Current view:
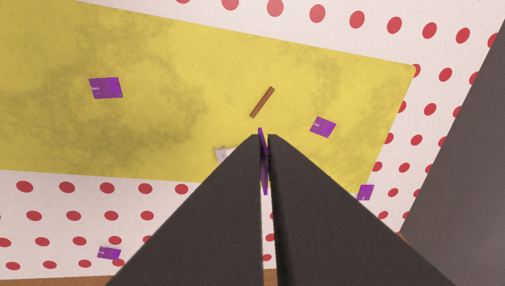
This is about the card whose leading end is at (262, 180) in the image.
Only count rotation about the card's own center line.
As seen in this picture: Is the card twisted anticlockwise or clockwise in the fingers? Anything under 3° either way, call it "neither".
anticlockwise

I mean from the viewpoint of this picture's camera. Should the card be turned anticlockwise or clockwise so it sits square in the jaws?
clockwise

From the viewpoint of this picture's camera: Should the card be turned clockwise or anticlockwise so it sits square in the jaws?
clockwise

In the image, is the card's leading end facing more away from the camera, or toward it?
away

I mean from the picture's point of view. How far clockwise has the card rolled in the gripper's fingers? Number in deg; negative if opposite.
-9
